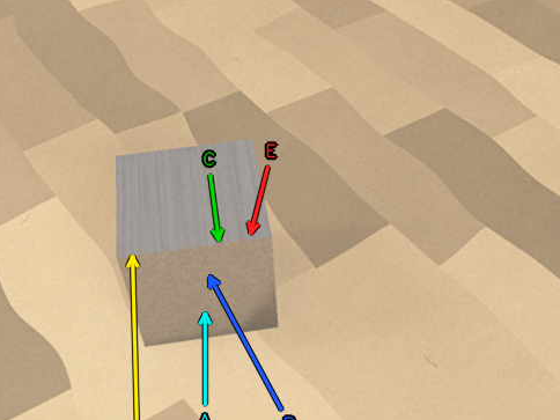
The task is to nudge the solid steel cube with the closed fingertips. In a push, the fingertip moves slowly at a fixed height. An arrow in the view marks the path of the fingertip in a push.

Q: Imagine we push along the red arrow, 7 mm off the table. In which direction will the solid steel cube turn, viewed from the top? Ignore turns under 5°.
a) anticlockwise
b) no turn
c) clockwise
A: c
